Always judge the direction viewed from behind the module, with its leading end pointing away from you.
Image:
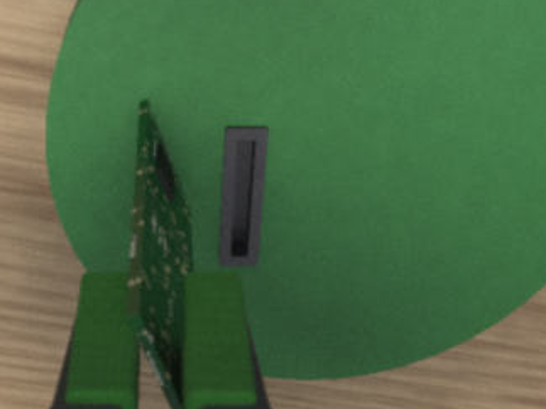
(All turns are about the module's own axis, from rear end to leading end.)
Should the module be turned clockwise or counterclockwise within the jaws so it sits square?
clockwise

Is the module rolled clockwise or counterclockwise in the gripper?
counterclockwise
